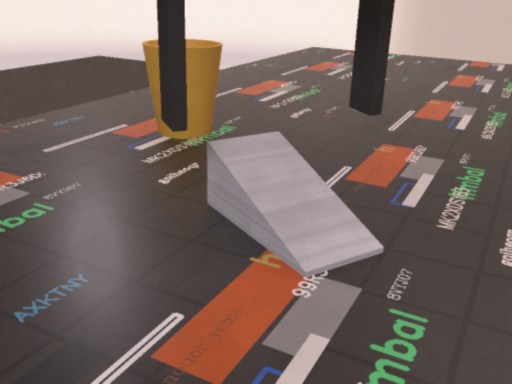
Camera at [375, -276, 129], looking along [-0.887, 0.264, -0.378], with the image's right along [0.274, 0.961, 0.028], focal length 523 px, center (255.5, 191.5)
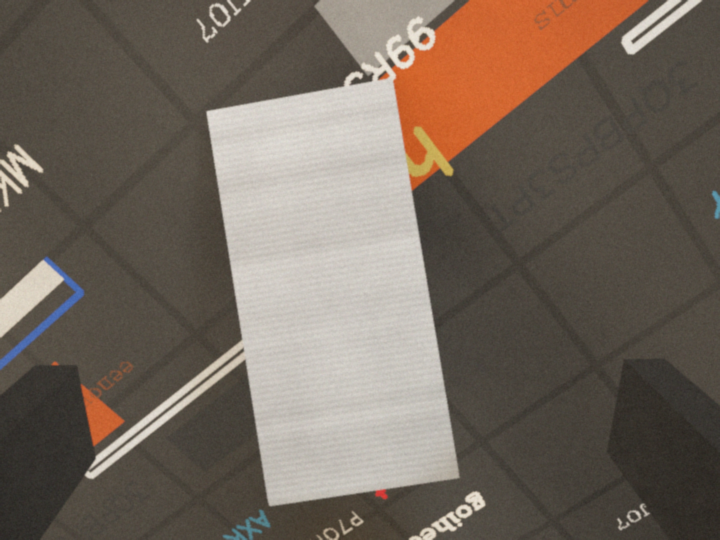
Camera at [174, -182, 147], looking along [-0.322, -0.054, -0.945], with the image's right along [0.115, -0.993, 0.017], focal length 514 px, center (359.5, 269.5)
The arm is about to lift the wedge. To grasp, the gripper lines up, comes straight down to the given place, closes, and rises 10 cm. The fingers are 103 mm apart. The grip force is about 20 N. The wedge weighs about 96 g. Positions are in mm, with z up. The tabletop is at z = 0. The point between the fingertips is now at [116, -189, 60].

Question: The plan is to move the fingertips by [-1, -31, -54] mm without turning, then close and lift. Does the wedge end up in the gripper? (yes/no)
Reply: no

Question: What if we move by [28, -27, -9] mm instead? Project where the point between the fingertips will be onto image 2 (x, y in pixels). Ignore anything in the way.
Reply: [503, 273]

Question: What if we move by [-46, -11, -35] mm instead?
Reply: [373, 475]

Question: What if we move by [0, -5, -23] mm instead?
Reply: [371, 353]

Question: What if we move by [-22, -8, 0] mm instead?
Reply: [376, 500]

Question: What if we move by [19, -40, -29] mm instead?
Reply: [527, 285]

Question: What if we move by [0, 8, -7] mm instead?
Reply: [312, 385]
